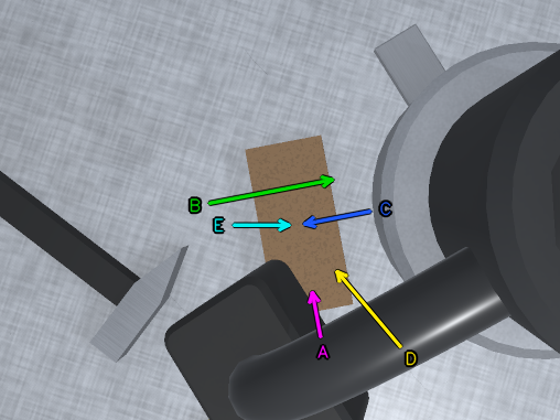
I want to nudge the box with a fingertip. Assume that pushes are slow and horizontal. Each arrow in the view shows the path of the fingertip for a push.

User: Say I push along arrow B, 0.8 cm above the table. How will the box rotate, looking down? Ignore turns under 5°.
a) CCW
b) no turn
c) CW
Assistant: c
